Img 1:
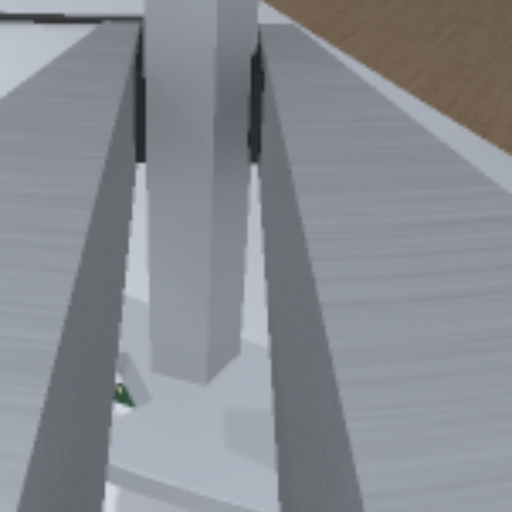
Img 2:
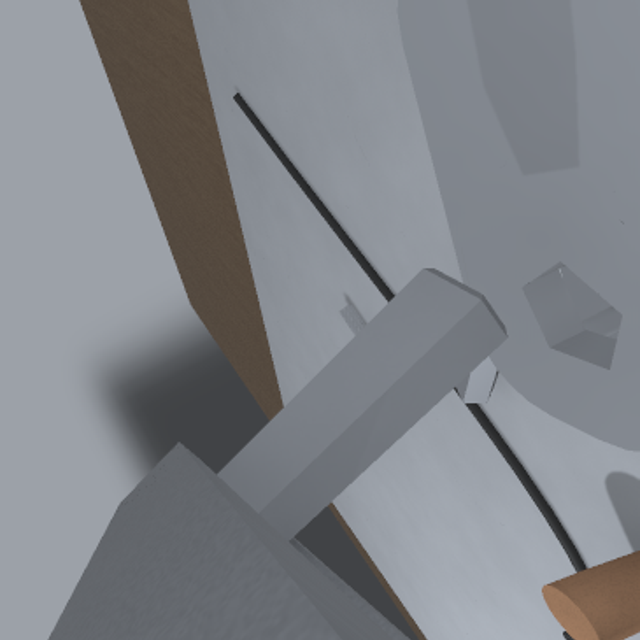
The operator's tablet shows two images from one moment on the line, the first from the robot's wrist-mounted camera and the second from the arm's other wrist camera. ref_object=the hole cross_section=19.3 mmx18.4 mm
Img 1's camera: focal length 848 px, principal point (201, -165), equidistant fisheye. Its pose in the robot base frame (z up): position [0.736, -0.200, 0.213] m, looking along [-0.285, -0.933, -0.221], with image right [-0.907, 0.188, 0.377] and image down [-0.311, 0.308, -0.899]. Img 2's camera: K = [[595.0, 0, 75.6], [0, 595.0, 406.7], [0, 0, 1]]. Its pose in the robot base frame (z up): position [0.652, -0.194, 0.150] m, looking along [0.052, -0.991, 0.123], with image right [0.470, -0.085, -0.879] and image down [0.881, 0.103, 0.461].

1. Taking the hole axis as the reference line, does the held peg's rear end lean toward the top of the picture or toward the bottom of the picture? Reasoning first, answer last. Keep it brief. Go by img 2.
Tip at (463, 298)
30 mm back along its center line: (323, 434)
If it were straight, that would be at (289, 386)
The difference has a component of 57.8 px toward the bottom of the picture
At about 6.06 px/mm, that's 57.8 / 6.06 = 9.5 mm
Its rear end leans asin(9.5 / 30) = 18° that way, so its tip points toward the top of the picture
Answer: Down
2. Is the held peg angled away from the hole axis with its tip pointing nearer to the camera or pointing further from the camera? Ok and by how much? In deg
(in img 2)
Nearer, 11 degrees
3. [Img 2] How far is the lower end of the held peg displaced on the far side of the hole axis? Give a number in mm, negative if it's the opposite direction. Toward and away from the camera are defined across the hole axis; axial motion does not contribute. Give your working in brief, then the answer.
Img 2: tip at (463, 298), hole at (570, 316)
Img 1: tip at (191, 356), hole at (103, 380)
Let g be the gap along the axis, d the offset away from img 2's camera, and s the offset downward in img 2
s ≈ -10.1 mm
In img 2 it looks 9.5 mm out along the axis: 0.86 g + 0.52 d + 0.02 s = 9.5
In img 1 it looks 11.8 mm across the axis (right is positive): -0.67 d - 0.74 s = 11.8
Solving: g = 15.2 mm, d = -6.5 mm
Answer: -6.5
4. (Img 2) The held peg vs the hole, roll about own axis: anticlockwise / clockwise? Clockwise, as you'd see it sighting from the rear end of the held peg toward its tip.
Anticlockwise
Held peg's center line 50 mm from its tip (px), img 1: (194, 133)
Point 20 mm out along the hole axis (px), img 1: (138, 318)
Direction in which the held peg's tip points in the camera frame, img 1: [-0.02, 0.98, 0.21]
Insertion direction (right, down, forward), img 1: [-0.38, 0.90, 0.22]
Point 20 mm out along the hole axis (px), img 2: (453, 374)
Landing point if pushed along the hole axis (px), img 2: (557, 251)
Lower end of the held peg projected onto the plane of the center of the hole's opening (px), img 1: (161, 402)
